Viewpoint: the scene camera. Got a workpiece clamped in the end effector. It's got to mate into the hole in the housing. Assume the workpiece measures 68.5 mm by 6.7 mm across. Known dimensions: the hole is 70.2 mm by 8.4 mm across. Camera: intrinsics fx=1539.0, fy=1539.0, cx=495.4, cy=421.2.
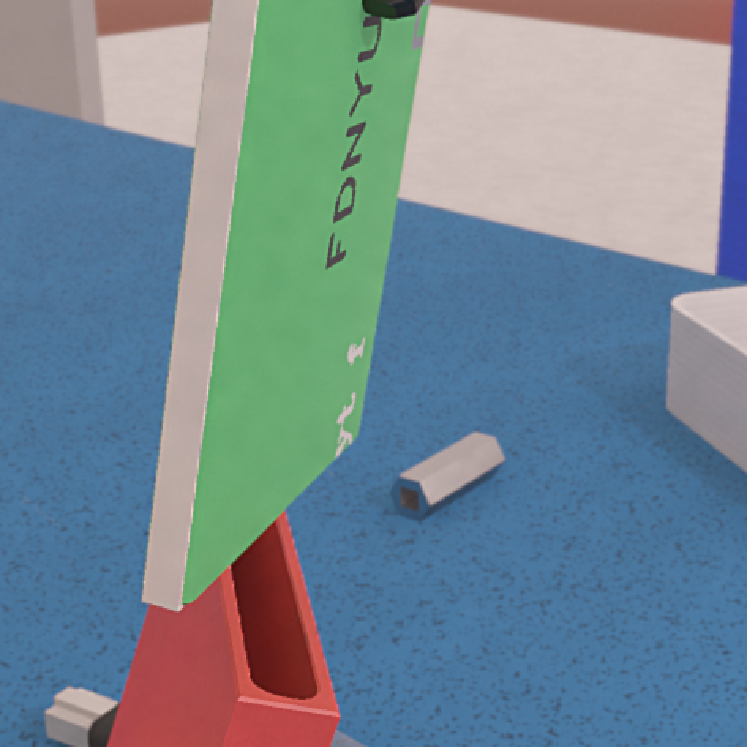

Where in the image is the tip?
(264, 505)
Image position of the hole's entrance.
(258, 559)
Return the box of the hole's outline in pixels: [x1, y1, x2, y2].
[213, 456, 314, 694]
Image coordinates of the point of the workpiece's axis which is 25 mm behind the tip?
(288, 338)
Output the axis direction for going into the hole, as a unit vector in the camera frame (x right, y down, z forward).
[-0.32, 0.90, 0.30]
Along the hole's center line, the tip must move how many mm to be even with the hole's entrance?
5.7 mm
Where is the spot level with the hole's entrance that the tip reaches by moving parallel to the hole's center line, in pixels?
(253, 540)
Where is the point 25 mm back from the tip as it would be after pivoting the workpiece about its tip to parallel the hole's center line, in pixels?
(315, 342)
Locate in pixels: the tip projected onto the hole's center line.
(269, 523)
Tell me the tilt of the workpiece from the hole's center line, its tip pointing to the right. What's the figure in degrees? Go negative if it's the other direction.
8
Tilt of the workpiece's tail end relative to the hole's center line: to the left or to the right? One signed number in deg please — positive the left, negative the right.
8
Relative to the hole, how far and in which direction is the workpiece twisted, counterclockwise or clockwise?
It's twisted 27° clockwise.
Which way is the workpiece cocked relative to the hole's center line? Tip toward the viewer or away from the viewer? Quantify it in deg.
2° away
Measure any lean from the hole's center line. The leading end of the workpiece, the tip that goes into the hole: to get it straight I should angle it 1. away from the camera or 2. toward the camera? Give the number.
2
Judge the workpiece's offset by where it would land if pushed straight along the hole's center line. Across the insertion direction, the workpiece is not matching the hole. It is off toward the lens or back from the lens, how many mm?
Back from the lens, 5.5 mm.
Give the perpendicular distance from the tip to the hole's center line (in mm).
5.7
